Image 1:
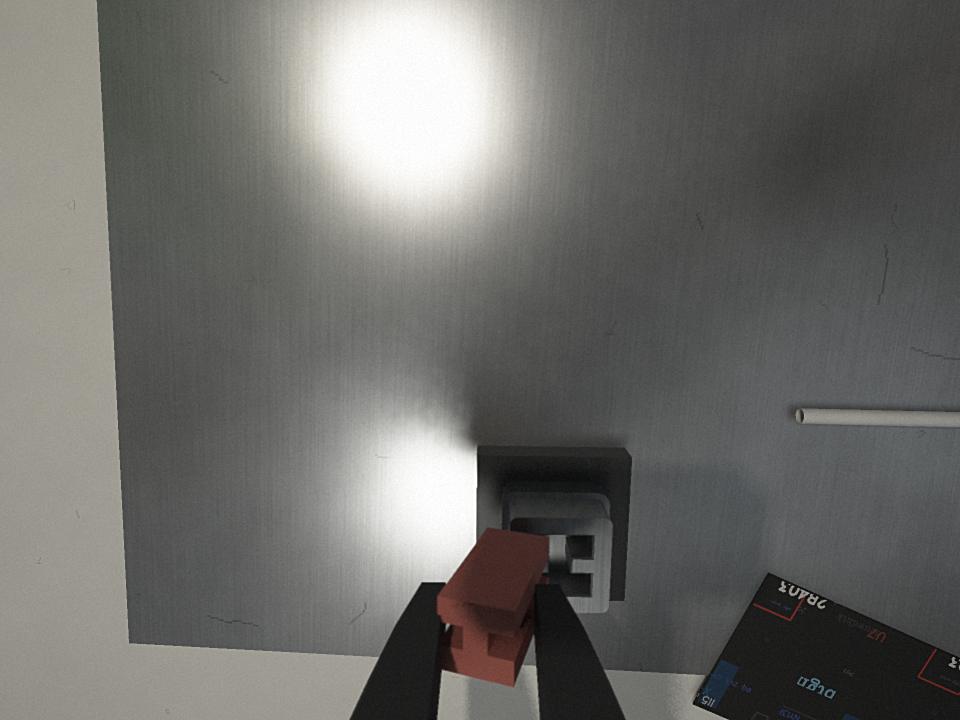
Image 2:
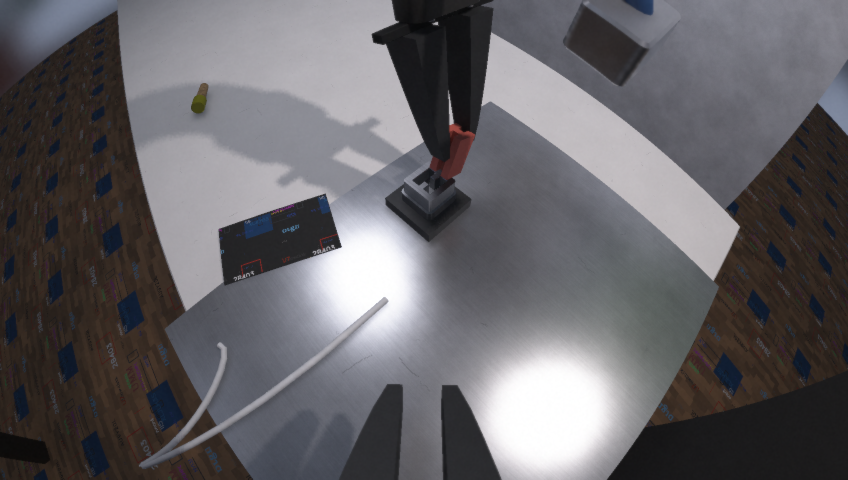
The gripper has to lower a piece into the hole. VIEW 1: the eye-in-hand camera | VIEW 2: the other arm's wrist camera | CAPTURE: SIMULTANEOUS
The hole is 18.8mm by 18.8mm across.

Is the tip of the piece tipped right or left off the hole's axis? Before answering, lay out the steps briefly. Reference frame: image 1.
Tip at (517, 562)
30 mm back along its center line: (484, 623)
If it were straight, that would be at (522, 628)
The difference has a component of 37.4 px left
At about 4.27 px/mm, that's 37.4 / 4.27 = 8.8 mm
Its rear end leans asin(8.8 / 30) = 17° that way, so its tip points right
=> Right
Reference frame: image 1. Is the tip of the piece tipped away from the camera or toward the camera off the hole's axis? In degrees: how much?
Away, 3°
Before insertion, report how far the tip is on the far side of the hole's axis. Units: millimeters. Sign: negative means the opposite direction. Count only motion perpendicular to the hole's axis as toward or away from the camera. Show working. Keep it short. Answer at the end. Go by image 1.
Image 1: tip at (517, 562), hole at (560, 565)
Image 2: tip at (445, 170), hole at (429, 180)
Let g be the gap along the axis, d the offset away from image 1's camera, and s the offset to the right in image 1
s ≈ -12.1 mm
In image 1 it looks -3.2 mm out along the axis: 0.5 g + 0.87 d + 0.06 s = -3.2
In image 2 it looks 11.5 mm across the axis (right is positive): -0.85 d - 0.52 s = 11.5
Solving: g = 5.7 mm, d = -6.1 mm
=> -6.1
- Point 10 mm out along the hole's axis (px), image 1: (564, 584)
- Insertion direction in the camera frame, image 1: [0.01, -0.15, 0.99]
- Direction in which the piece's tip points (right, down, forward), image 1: [0.31, -0.14, 0.94]
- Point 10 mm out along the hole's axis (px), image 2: (430, 172)
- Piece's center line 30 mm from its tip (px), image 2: (456, 138)
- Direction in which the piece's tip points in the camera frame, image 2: [-0.23, 0.66, 0.72]
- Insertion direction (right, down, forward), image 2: [-0.02, 0.50, 0.86]
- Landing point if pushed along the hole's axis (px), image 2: (444, 174)
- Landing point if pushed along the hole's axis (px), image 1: (516, 552)
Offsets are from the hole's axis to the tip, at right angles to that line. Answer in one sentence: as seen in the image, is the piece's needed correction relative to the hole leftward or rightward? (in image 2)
Its needed correction is leftward.
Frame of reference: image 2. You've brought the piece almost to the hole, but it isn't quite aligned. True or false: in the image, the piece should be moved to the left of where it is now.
True
